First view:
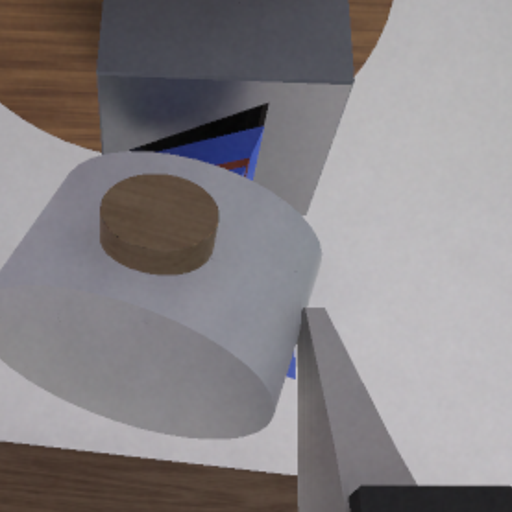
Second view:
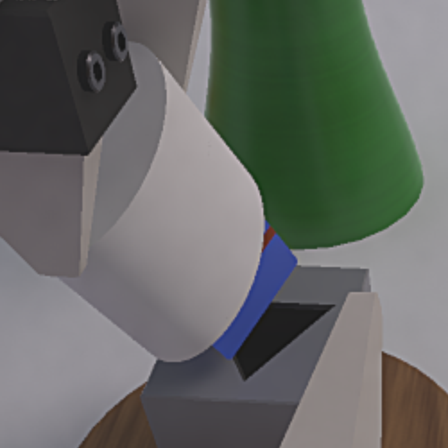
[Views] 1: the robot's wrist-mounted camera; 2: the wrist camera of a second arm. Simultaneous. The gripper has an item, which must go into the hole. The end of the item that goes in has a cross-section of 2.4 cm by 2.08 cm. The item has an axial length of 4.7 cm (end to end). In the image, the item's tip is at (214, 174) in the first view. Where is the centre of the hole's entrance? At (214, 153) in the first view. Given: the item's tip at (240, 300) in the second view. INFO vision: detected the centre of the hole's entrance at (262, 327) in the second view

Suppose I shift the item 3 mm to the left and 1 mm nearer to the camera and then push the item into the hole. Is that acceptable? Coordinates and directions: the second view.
No. That move goes the wrong way. Tilt the item's back end 21° to the right and 11° further from the camera, pivoting on its tip. Move the item 3 mm to the right and 1 mm nearer to the camera. Then guide it straight in.
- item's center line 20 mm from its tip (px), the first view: (179, 244)
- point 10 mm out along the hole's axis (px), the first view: (213, 199)
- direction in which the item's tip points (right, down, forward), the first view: [0.35, -0.72, 0.60]
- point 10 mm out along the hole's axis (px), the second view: (254, 289)
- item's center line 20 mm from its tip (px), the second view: (184, 242)
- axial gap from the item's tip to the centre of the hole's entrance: 7 mm
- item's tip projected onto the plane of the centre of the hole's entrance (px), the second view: (246, 326)
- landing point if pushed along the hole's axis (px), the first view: (215, 142)
